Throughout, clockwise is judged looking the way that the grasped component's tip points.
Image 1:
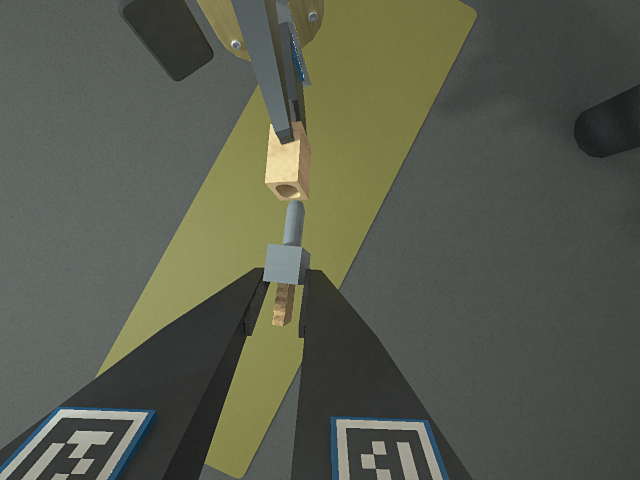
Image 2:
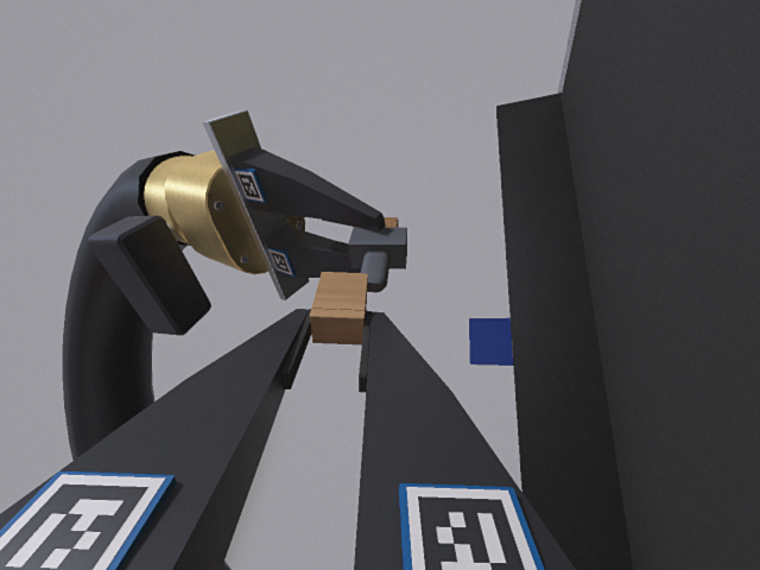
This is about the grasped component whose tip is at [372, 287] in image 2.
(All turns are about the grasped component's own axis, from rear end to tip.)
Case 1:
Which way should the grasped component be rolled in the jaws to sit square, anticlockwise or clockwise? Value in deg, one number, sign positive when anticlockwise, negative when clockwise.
-6
